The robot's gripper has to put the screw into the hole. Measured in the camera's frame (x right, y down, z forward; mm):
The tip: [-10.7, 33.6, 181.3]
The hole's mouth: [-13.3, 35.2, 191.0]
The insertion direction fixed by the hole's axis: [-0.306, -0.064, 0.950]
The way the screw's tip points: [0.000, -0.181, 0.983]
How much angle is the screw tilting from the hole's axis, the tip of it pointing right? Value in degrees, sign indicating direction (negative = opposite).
18
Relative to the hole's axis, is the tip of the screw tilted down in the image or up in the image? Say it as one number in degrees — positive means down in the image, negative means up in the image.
-7
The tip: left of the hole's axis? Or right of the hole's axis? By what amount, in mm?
0 mm
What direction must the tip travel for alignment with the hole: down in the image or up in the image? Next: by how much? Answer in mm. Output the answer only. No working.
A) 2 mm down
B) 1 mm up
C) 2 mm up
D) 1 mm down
A
